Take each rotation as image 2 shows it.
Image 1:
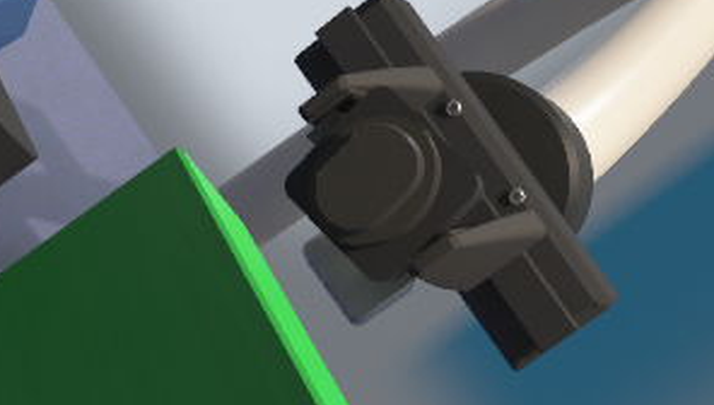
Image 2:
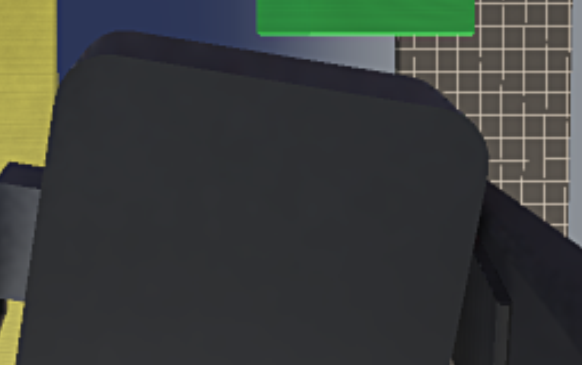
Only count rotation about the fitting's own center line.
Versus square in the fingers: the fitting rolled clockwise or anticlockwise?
clockwise
